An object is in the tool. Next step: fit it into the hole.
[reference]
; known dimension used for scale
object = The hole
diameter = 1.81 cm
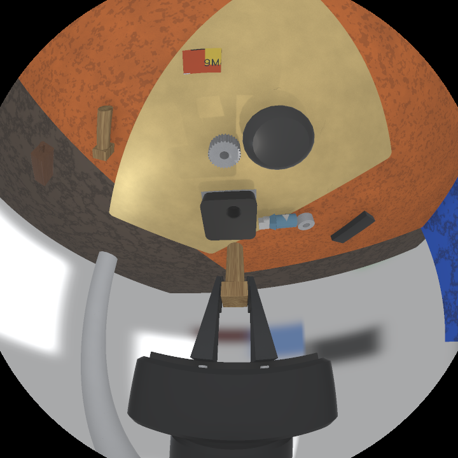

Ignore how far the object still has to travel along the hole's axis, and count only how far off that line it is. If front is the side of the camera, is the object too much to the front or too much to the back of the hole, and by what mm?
Too much to the back, 9.9 mm.
